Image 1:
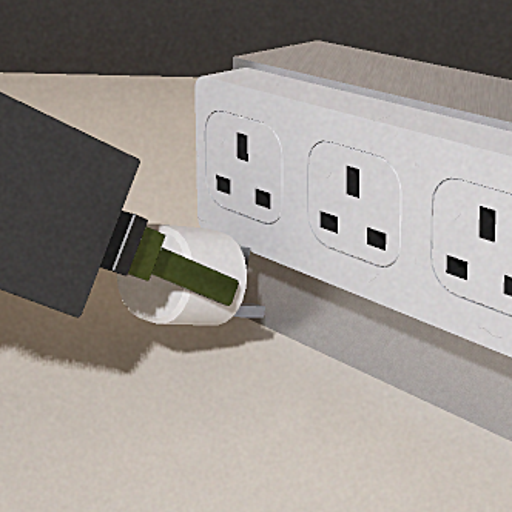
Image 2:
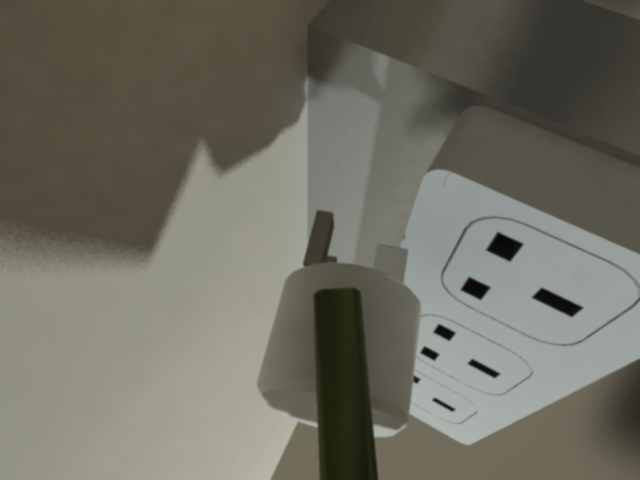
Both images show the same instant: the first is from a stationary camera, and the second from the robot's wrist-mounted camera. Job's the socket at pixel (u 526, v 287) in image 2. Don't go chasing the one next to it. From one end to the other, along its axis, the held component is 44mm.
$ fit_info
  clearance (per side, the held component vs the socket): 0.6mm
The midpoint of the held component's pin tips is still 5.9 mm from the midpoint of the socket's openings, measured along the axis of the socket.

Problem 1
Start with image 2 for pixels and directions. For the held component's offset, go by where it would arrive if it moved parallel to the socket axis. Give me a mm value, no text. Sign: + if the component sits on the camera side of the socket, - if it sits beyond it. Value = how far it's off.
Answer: -6
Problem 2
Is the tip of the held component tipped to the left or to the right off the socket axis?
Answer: left
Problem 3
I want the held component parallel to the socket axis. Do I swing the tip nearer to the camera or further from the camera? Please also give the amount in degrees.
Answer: 0°
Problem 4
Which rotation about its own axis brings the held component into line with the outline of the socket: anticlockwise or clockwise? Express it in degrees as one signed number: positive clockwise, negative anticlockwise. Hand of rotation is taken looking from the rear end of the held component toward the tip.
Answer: 5
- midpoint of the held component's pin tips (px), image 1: (242, 278)
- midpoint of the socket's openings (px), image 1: (242, 166)
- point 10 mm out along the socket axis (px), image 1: (221, 172)
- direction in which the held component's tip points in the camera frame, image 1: [0.74, 0.15, 0.66]
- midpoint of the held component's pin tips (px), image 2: (364, 245)
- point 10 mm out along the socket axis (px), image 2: (512, 322)
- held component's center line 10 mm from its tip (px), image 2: (357, 278)
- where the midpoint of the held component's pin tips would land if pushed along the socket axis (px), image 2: (374, 228)
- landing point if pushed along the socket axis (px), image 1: (254, 274)
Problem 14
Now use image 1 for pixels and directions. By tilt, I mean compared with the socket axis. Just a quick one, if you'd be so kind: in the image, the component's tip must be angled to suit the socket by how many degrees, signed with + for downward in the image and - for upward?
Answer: -16°
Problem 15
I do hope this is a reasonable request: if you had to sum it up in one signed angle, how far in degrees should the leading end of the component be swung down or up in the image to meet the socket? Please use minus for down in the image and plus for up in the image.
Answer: +16°
